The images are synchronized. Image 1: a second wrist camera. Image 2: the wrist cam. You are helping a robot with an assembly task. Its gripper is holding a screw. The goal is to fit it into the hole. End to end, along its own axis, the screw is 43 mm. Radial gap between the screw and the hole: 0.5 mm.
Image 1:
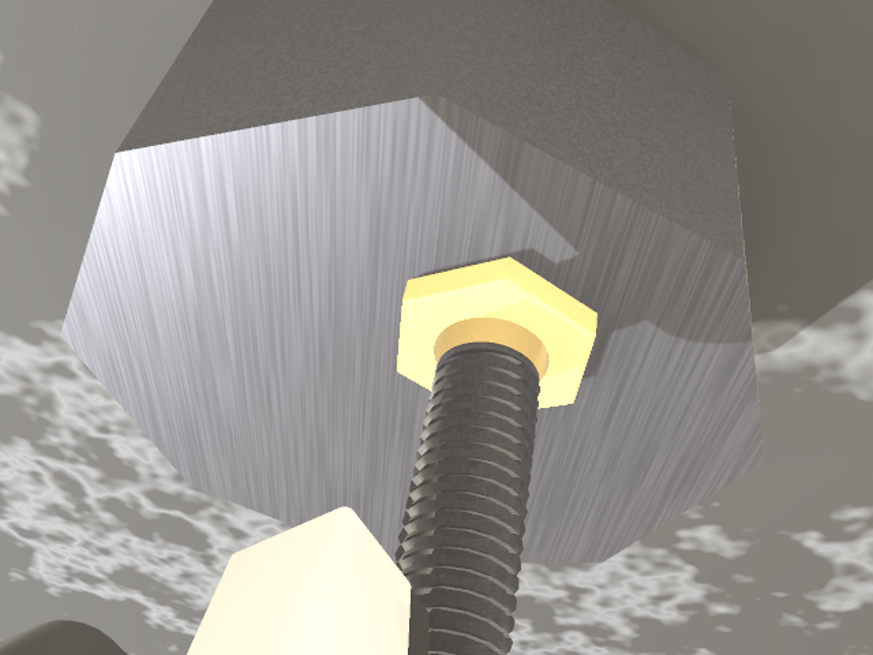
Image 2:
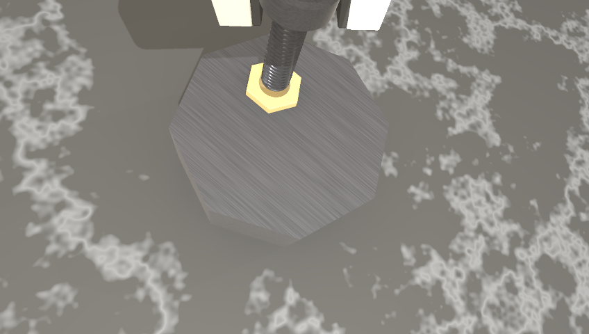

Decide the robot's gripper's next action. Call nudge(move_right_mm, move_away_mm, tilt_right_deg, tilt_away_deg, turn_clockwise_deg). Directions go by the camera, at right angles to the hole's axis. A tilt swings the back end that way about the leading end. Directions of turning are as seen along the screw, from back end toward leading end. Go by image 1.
nudge(0.0, 0.2, 0, 0, 0)
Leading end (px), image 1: [488, 374]
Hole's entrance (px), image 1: [490, 357]
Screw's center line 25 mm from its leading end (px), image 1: [446, 632]
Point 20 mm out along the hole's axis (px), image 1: [460, 546]
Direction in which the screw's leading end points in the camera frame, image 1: [0.16, -0.73, 0.66]
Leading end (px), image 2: [275, 79]
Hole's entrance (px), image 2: [274, 83]
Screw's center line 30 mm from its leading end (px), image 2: [292, 15]
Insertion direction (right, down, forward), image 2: [-0.21, 0.30, 0.93]
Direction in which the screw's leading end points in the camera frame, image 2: [-0.20, 0.30, 0.93]
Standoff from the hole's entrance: 2.3 mm
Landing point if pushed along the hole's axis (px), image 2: [274, 82]
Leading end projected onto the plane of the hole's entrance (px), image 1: [491, 356]
